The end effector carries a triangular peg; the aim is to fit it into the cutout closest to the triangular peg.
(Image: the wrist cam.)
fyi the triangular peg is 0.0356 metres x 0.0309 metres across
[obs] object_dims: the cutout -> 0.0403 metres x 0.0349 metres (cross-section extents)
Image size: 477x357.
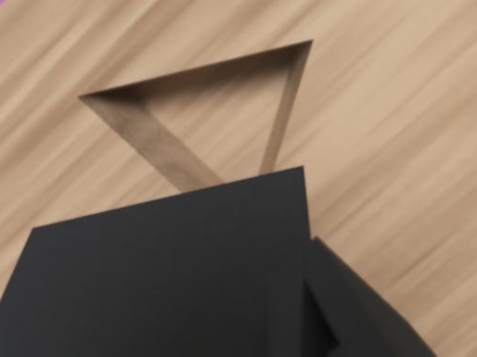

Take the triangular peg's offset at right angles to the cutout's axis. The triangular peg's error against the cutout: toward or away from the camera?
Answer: Away

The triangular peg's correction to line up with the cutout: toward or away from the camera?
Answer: Toward

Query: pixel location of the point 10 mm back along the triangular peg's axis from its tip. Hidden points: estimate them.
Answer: [182, 306]

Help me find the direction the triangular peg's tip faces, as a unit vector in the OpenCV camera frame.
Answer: [0.03, -0.26, 0.96]

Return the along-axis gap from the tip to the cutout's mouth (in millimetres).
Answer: 39.1

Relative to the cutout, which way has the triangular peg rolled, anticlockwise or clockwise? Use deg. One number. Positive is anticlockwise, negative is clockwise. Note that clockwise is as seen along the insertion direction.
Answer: 0.0

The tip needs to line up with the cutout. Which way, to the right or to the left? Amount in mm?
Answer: 1.1 mm right

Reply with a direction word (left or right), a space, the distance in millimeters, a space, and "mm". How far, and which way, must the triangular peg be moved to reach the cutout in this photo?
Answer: right 1.1 mm

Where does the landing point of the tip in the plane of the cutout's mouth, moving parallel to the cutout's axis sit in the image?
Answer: [204, 143]

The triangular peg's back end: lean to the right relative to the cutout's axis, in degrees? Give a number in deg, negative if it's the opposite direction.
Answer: 0.1

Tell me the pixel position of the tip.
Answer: [188, 263]

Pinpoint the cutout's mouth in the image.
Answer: [212, 132]
